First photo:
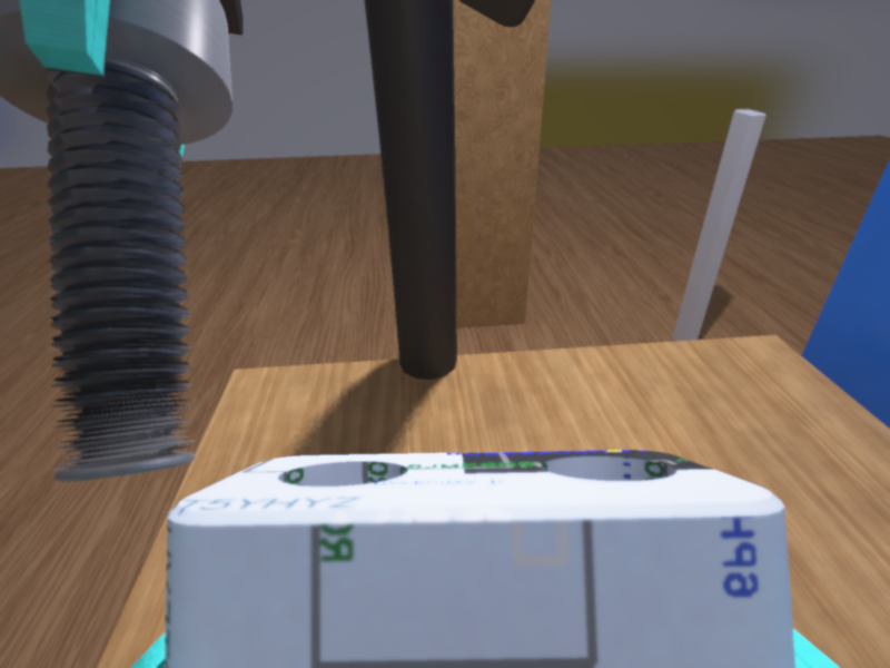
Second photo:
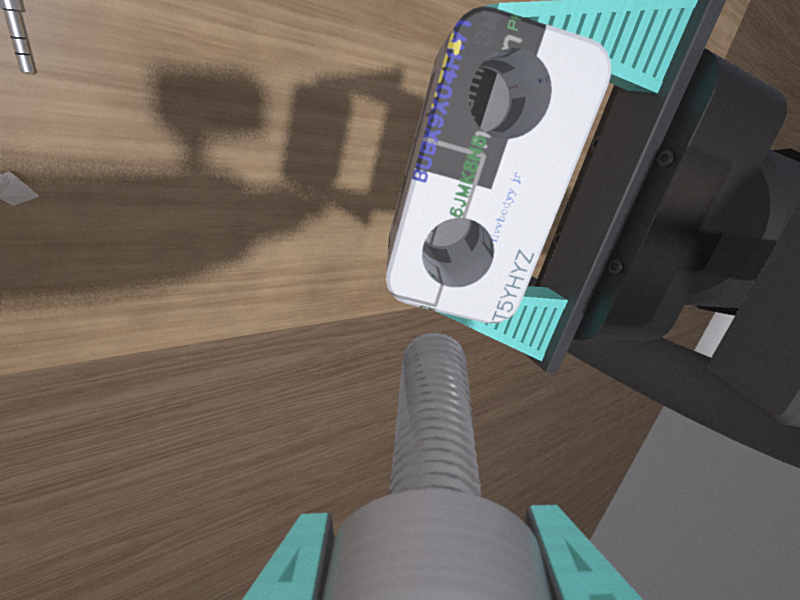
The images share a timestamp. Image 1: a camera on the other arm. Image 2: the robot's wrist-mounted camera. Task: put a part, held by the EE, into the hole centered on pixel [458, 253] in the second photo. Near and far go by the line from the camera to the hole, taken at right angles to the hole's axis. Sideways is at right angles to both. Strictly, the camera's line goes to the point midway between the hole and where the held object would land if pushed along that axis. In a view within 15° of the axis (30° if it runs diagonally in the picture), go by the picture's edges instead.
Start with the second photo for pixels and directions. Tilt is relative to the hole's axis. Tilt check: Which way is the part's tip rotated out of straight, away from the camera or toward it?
The tip is rotated 3.2° toward the camera.
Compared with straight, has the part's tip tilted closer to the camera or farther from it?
Closer to the camera.
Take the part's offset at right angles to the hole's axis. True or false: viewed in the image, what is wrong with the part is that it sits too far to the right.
False
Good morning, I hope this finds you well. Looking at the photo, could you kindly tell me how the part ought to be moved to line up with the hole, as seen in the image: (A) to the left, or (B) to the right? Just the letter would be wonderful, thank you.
B
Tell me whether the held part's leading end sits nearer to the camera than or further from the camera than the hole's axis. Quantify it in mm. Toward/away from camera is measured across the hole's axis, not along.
24.8 mm further
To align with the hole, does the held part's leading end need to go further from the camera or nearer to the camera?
Nearer
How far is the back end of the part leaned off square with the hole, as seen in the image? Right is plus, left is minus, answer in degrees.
-5.2°
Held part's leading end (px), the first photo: (129, 470)
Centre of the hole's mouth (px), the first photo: (344, 472)
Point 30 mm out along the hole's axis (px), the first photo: (343, 250)
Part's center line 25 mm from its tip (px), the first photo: (123, 282)
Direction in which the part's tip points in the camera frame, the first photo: [0.11, 0.99, -0.13]
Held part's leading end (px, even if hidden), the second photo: (434, 357)
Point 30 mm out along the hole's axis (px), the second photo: (480, 303)
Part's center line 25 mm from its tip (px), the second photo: (434, 427)
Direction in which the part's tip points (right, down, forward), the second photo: [0.06, -0.45, 0.89]
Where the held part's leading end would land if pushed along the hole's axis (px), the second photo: (433, 355)
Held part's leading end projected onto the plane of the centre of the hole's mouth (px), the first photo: (129, 479)
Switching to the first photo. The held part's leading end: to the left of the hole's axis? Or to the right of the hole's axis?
Left
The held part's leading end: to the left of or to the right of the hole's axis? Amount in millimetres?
26.1 mm left
